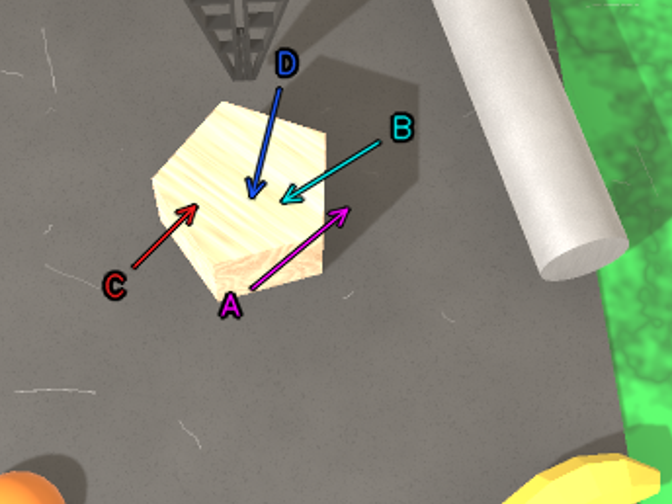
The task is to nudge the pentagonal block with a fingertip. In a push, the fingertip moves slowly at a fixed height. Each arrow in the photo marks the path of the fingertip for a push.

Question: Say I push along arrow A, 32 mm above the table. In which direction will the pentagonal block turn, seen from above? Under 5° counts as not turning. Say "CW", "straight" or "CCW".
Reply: CCW
